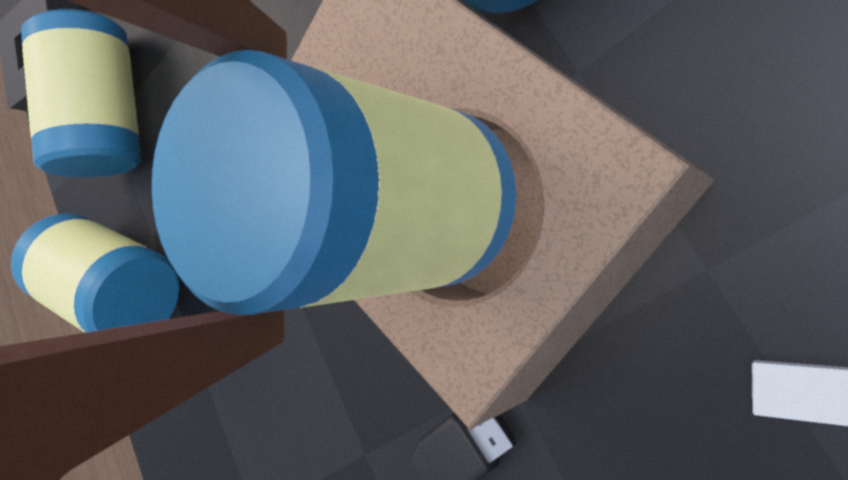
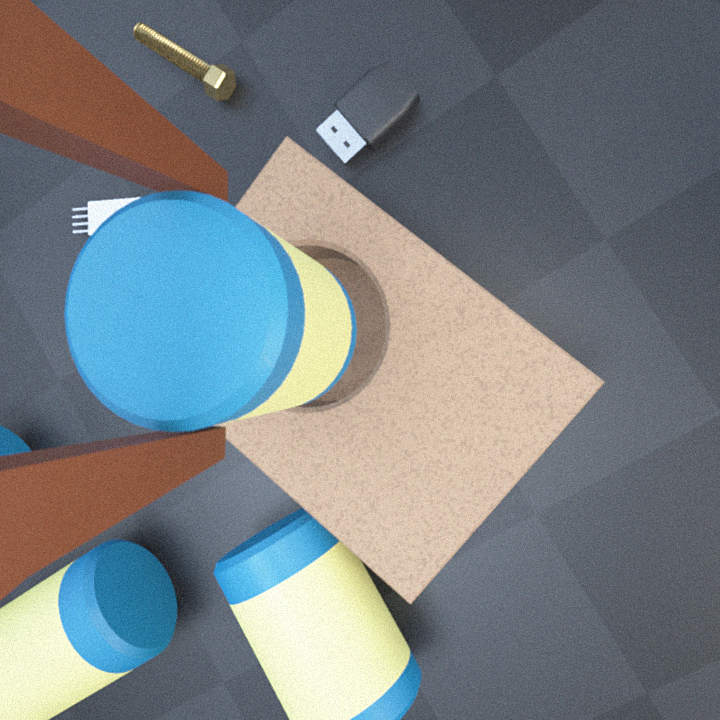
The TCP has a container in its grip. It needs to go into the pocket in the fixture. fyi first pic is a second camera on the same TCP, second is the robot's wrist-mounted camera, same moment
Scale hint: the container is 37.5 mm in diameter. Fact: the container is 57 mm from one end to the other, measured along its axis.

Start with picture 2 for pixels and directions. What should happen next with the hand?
Shift the container 2 mm toward the top of the picture and 2 mm to the near side. Then slide it straight in.
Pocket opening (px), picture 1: (450, 207)
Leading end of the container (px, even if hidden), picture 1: (441, 198)
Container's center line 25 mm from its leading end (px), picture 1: (368, 193)
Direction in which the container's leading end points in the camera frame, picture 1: [0.55, -0.01, 0.84]
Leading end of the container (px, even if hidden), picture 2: (284, 331)
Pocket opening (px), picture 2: (304, 326)
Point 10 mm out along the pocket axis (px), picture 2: (292, 324)
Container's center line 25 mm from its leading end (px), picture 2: (246, 324)
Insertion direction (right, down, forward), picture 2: [0.20, -0.01, 0.98]
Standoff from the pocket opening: 8 mm
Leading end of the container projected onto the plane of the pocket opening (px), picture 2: (294, 332)
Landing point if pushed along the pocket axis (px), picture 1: (460, 200)
